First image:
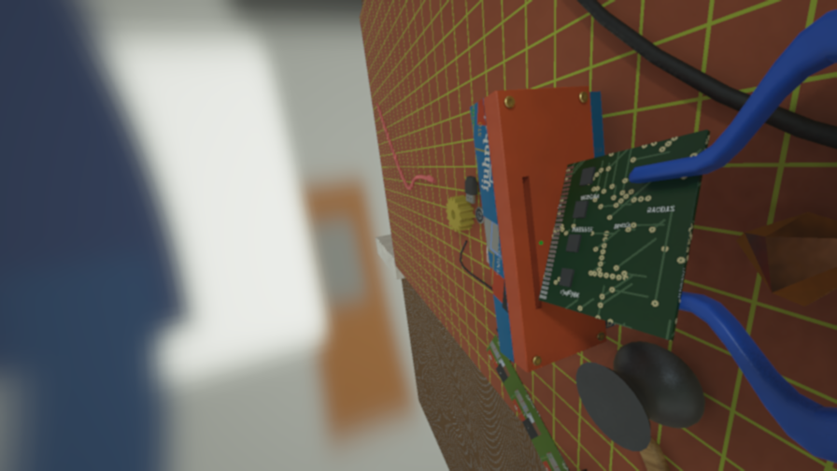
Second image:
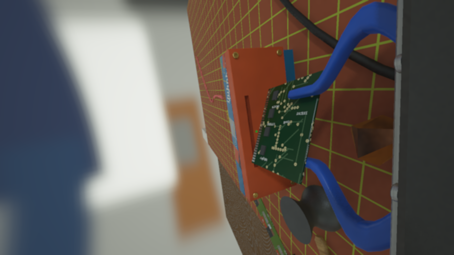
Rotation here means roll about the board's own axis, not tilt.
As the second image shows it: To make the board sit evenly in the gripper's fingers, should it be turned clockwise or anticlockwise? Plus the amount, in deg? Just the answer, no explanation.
14 degrees anticlockwise
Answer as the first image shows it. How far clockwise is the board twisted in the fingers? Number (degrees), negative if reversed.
14
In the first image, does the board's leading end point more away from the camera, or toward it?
away
